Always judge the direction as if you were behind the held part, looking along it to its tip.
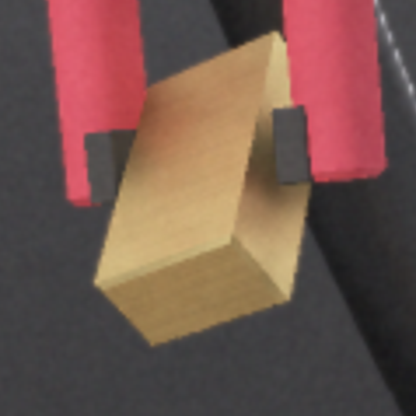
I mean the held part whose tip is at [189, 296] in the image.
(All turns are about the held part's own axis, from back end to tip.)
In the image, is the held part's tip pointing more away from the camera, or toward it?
toward

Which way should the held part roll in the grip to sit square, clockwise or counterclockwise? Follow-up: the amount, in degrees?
counterclockwise, 11 degrees

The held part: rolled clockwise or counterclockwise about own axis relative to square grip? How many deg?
clockwise, 11 degrees
